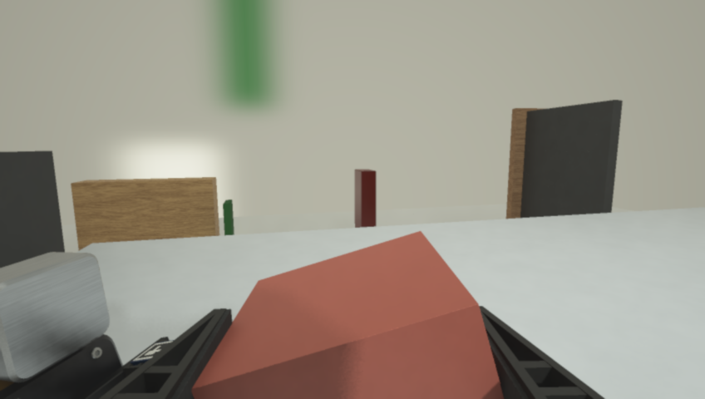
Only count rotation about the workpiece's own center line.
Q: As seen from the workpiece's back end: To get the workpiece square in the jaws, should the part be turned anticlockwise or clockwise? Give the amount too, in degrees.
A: 17° clockwise

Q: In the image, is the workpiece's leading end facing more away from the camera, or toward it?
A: Away
